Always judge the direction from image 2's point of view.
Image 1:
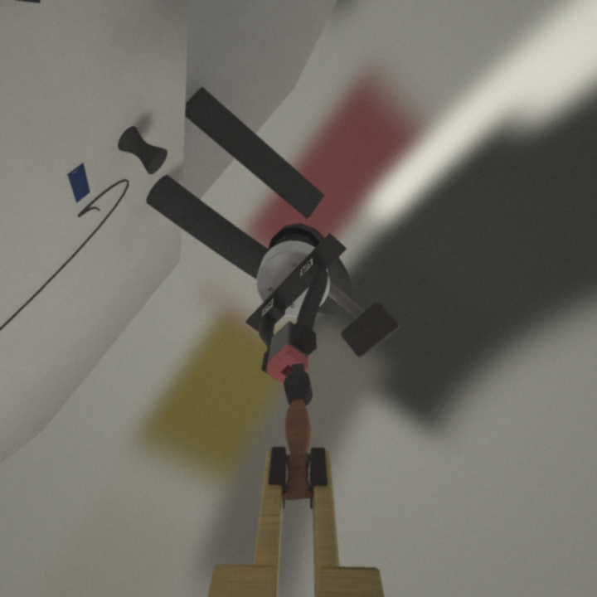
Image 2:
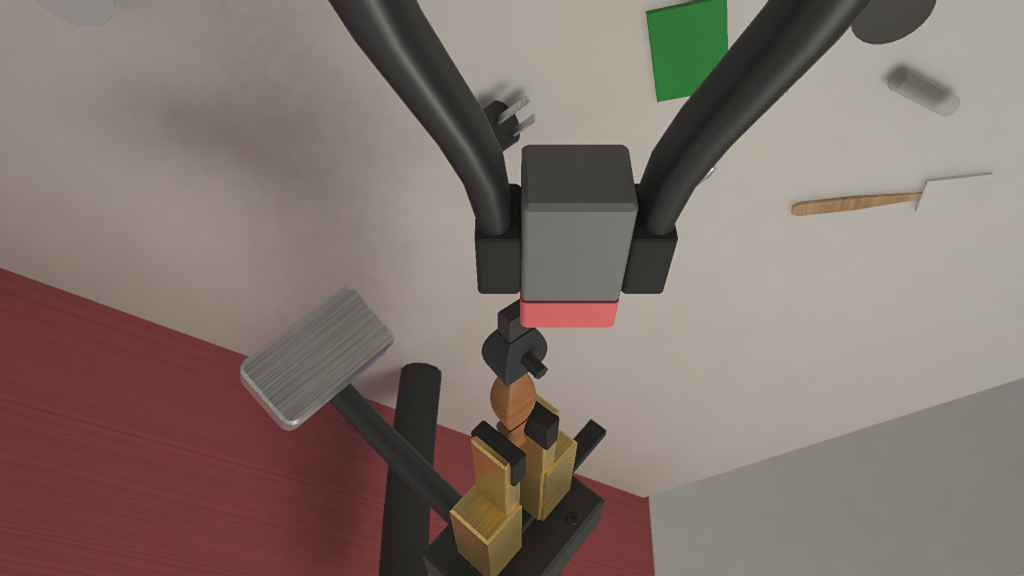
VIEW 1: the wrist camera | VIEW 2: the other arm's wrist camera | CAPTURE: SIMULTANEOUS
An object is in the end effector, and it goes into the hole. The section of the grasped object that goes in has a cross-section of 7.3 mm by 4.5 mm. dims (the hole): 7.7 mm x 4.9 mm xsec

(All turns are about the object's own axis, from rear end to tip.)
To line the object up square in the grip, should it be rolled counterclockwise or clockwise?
Counterclockwise
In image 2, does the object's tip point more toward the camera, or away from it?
Toward
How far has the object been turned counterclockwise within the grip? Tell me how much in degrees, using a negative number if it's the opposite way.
-10.6
